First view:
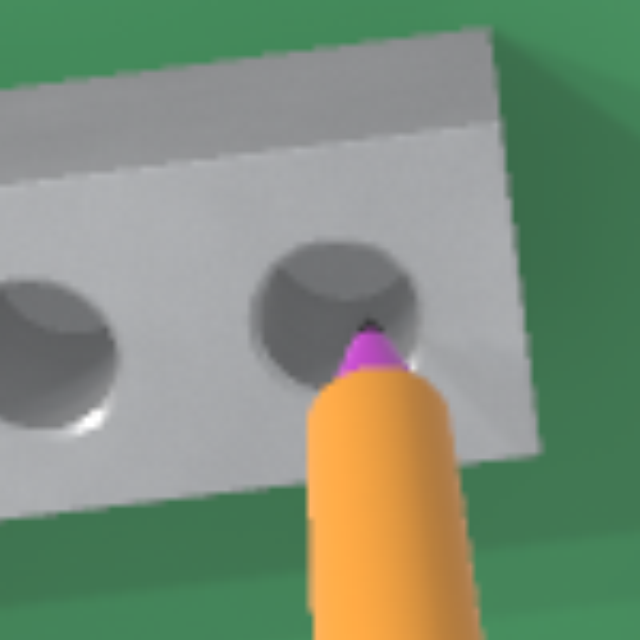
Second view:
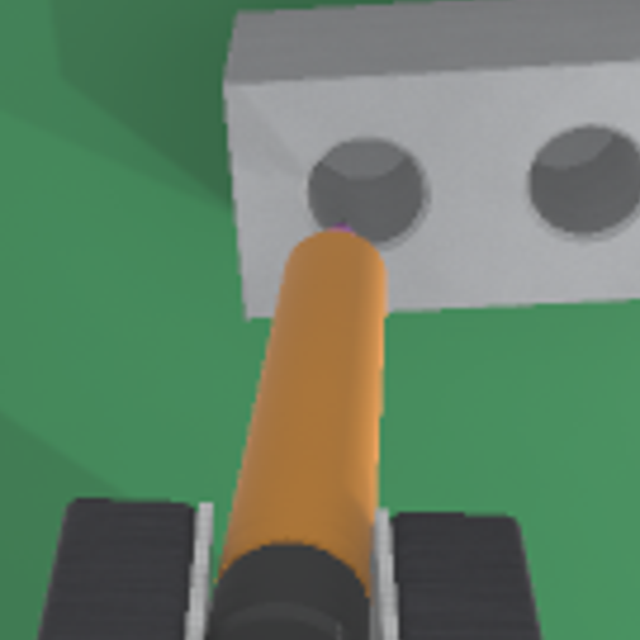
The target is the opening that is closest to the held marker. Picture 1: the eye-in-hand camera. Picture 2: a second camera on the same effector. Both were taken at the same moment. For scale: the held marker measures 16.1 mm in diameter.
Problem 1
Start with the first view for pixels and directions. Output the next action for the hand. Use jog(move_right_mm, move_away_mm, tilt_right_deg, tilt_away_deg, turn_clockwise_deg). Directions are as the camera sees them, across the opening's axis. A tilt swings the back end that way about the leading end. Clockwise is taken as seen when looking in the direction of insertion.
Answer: jog(-3.6, 3.1, -3, -5, 0)
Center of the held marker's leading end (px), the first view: [369, 324]
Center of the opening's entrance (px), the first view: [339, 323]
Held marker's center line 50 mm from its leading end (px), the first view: [391, 567]
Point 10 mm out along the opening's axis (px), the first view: [337, 358]
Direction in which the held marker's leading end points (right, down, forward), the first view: [-0.07, -0.54, 0.84]
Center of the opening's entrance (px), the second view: [365, 196]
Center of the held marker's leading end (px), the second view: [342, 225]
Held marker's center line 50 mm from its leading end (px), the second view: [325, 350]
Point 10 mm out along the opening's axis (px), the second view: [366, 220]
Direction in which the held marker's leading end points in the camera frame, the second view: [0.07, -0.31, 0.95]
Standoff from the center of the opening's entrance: 6.5 mm
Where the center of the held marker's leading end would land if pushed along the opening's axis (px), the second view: [341, 209]
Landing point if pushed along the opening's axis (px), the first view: [369, 302]
